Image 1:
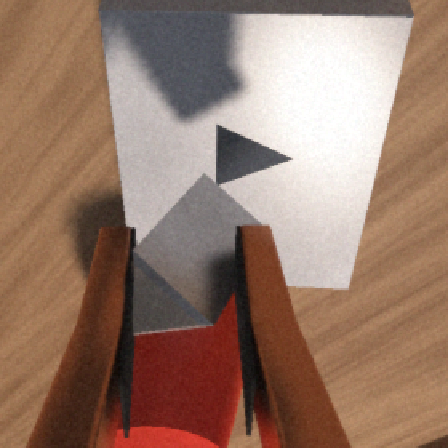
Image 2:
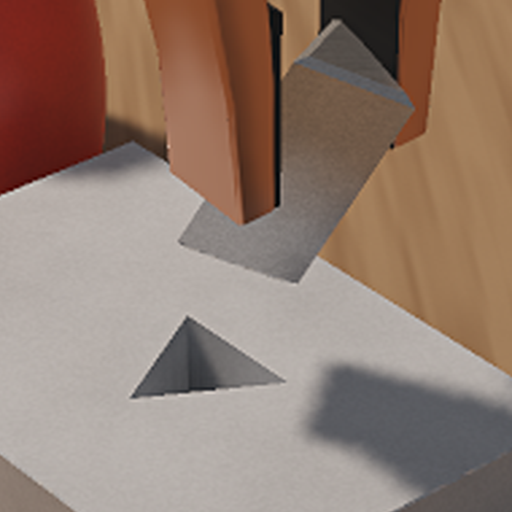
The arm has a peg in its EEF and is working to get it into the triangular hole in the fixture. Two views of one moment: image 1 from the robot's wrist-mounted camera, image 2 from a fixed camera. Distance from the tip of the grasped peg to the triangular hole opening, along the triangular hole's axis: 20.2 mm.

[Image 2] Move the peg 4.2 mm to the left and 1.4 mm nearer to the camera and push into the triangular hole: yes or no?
No. Tilt the peg's back end 28.7° to the left and 2.6° further from the camera, pivoting on its tip. Then make that move, and slide it straight in.
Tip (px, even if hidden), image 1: (224, 214)
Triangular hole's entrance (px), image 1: (241, 157)
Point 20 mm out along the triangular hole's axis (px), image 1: (242, 218)
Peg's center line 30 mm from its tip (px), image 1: (170, 286)
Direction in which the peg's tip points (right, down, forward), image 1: [0.40, -0.27, 0.87]
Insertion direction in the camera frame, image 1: [0.06, -0.62, 0.78]
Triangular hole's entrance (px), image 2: (201, 365)
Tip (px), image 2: (228, 244)
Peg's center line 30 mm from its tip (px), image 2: (328, 92)
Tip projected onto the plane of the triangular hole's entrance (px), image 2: (229, 359)
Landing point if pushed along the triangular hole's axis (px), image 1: (226, 152)
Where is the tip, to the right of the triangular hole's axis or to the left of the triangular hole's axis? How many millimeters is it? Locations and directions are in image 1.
Left, 4.1 mm
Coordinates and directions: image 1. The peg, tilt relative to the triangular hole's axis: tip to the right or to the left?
Right
